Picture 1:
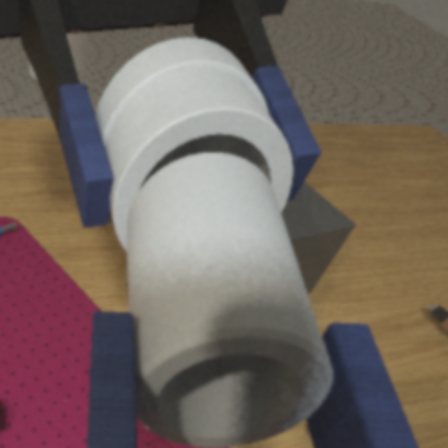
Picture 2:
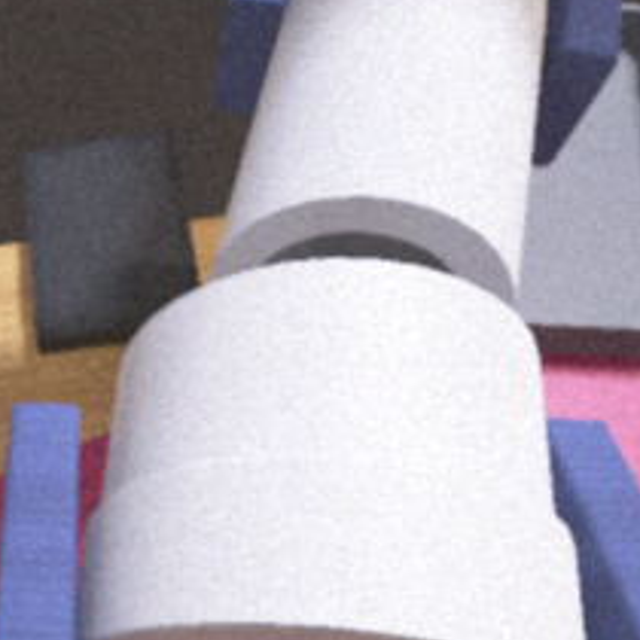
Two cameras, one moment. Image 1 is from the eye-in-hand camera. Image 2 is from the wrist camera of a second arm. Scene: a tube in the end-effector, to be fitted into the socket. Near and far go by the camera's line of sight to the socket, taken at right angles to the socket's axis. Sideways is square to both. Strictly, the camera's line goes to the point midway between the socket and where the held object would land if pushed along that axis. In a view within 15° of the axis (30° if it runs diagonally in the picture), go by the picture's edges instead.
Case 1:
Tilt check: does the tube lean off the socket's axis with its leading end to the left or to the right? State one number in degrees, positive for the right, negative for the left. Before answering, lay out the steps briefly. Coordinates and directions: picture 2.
Leading end at [349, 310]
50 mm back along its center line: [399, 60]
If it were straight, that would be at [352, 53]
The difference has a component of 48.5 px to the right
At about 6.9 px/mm, that's 48.5 / 6.9 = 7.0 mm
Its tail end leans asin(7.0 / 50) = 8° that way, so its leading end points to the left
Answer: -8
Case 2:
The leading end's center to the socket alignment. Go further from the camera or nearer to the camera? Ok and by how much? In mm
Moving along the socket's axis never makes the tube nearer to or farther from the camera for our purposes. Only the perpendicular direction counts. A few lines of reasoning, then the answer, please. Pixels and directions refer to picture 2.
Picture 2: leading end at [349, 310], socket at [312, 393]
Picture 1: leading end at [199, 225], socket at [201, 204]
Let g be the gap along the axis, d the offset away from picture 2's camera, and s the offset to the right in picture 2
s ≈ 4.5 mm
In picture 2 it looks 10.9 mm out along the axis: 0.84 g - 0.54 d + 0.01 s = 10.9
In picture 1 it looks 4.5 mm out along the axis: 0.6 g + 0.55 d - 0.58 s = 4.5
Solving: g = 12.5 mm, d = -0.7 mm
Answer: Further, 0.7 mm
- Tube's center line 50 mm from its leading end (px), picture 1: [223, 372]
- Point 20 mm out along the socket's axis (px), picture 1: [220, 249]
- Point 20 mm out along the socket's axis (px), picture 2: [315, 272]
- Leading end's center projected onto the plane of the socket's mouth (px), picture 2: [349, 388]
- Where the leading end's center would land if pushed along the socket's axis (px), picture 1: [189, 199]
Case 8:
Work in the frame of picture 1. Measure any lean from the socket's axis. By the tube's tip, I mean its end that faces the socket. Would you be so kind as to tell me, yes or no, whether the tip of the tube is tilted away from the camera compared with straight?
Yes
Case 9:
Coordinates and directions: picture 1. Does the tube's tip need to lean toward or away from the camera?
It needs to lean toward the camera.
